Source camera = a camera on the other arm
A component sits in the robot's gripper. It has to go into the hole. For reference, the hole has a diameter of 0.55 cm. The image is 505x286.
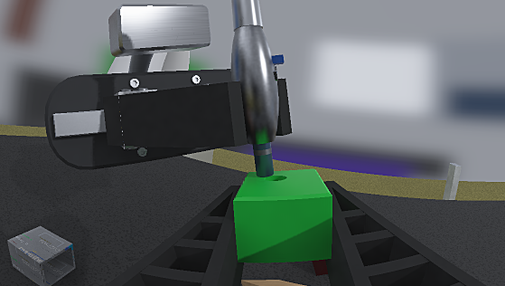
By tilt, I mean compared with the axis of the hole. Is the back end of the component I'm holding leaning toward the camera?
Yes.

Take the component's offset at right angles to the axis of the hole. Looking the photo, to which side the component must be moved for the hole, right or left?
Right

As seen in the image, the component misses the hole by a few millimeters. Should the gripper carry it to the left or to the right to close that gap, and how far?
To the right, 2.7 mm

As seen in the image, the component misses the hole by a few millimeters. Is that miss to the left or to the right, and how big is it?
To the left, 2.7 mm

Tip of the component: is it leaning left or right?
Right.

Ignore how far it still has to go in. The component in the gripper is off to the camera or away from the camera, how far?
Away from the camera, 3.1 mm.
